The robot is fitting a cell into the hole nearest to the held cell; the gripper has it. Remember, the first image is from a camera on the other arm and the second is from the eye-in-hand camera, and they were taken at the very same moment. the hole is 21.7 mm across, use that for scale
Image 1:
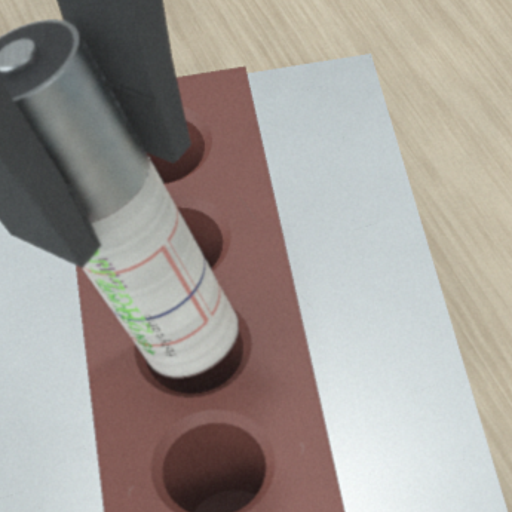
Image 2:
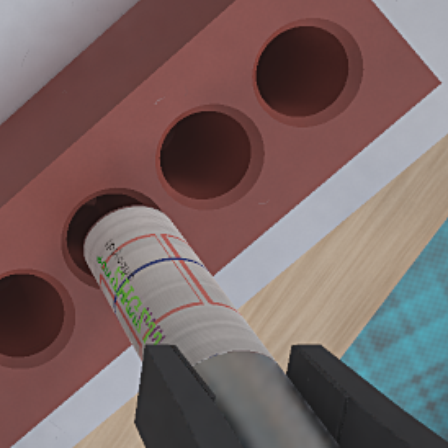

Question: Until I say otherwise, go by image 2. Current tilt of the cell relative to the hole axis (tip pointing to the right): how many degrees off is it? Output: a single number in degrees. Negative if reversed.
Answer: -1
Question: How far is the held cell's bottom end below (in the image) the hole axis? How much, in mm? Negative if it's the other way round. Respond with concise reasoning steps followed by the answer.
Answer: Tip at (127, 241), hole at (114, 239)
Gap along the axis ≈ 5.1 mm
Pushed straight in, it lands at (118, 233)
Its miss has a component of 5.8 px toward the top of the picture
Scale that way ≈ 4.04 px/mm
Offset = 5.8 / 4.04 = 1.4 mm
Answer: -1.4
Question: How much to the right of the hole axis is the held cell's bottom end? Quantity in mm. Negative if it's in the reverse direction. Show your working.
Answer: Tip at (127, 241), hole at (114, 239)
Gap along the axis ≈ 5.1 mm
Pushed straight in, it lands at (118, 233)
Its miss has a component of 3.5 px to the right
Scale that way ≈ 4.2 px/mm
Offset = 3.5 / 4.2 = 0.8 mm
Answer: 0.8
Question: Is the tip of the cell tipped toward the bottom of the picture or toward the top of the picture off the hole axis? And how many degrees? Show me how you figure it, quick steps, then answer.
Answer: Tip at (127, 241)
50 mm back along its center line: (242, 419)
If it were straight, that would be at (251, 343)
The difference has a component of 82.8 px toward the bottom of the picture
At about 5.39 px/mm, that's 82.8 / 5.39 = 15.4 mm
Its rear end leans asin(15.4 / 50) = 18° that way, so its tip points toward the top of the picture
Answer: up, 18 degrees
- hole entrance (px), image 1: (193, 345)
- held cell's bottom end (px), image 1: (193, 339)
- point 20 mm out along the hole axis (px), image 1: (179, 293)
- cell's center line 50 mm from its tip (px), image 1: (79, 158)
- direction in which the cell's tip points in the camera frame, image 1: [0.29, 0.53, 0.80]
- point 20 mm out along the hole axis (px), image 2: (153, 272)
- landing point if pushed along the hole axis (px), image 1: (196, 351)
